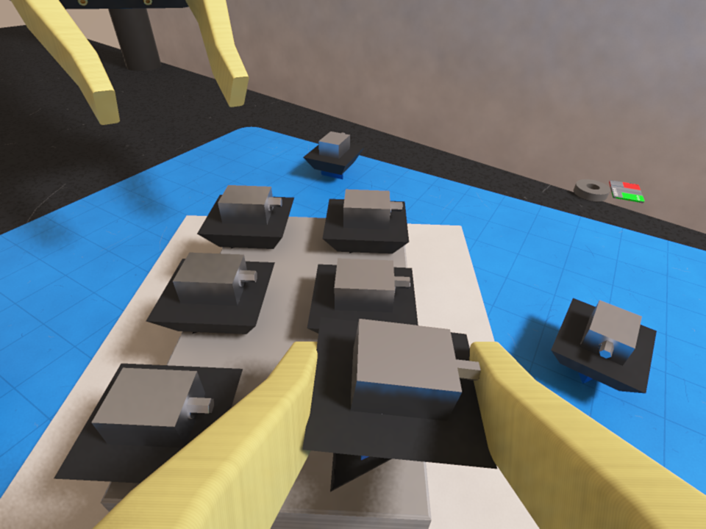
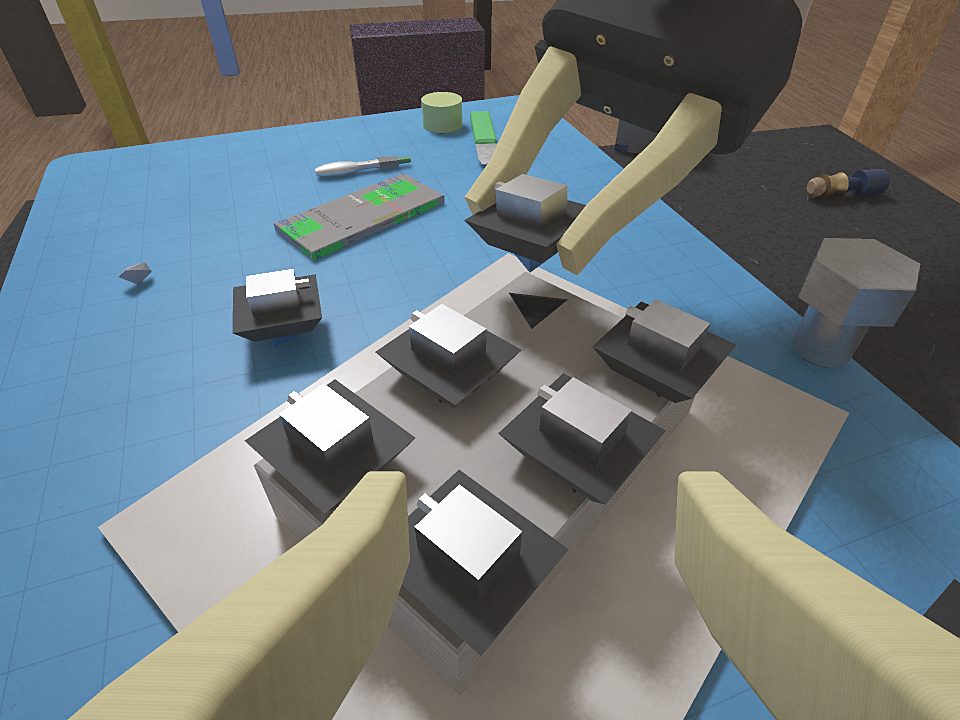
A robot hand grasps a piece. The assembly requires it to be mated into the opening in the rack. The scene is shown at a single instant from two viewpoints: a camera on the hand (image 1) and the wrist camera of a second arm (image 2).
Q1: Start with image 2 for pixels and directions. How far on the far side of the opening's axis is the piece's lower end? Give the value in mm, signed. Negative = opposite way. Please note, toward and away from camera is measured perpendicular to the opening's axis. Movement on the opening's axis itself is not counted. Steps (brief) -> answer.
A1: Image 2: tip at (533, 259), opening at (536, 306)
Image 1: tip at (382, 426), opening at (358, 447)
Let g be the gap along the axis, d the offset away from image 2's camera, and s the offset to the right in image 2
s ≈ -3.2 mm
In image 2 it looks 21.9 mm out along the axis: 0.79 g + 0.62 d = 21.9
In image 1 it looks 6.1 mm out along the axis: 0.44 g - 0.73 d - 0.52 s = 6.1
Solving: g = 22.1 mm, d = 7.2 mm
Answer: 7.2

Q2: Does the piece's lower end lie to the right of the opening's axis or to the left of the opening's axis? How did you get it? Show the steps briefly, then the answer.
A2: Tip at (533, 259), opening at (536, 306)
Gap along the axis ≈ 22.1 mm
Pushed straight in, it lands at (530, 296)
Its miss has a component of 6.5 px to the left
Scale that way ≈ 2.05 px/mm
Offset = 6.5 / 2.05 = 3.2 mm
Answer: left

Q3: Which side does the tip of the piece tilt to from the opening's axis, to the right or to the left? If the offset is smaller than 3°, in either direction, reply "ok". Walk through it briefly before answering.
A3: Tip at (533, 259)
30 mm back along its center line: (531, 198)
If it were straight, that would be at (537, 200)
The difference has a component of 6.3 px to the left
At about 2.31 px/mm, that's 6.3 / 2.31 = 2.7 mm
Its rear end leans asin(2.7 / 30) = 5° that way, so its tip points to the right
Answer: right

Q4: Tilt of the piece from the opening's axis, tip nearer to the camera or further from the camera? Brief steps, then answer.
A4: If it were straight, the piece would be seen about 56° from end-on
It's seen about 60° from end-on
Its rear end leans 60 - 56 = 4° further from the camera, so its tip points nearer to the camera
Answer: nearer
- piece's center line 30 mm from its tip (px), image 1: (402, 366)
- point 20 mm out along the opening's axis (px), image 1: (360, 416)
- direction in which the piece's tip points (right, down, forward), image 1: [-0.12, 0.76, 0.63]
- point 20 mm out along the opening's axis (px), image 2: (539, 272)
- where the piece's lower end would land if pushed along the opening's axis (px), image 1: (378, 460)

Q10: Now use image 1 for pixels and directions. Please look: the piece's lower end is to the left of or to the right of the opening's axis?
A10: right

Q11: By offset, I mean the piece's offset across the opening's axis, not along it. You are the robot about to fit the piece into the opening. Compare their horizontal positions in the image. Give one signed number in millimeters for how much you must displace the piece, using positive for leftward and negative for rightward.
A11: +7.1 mm
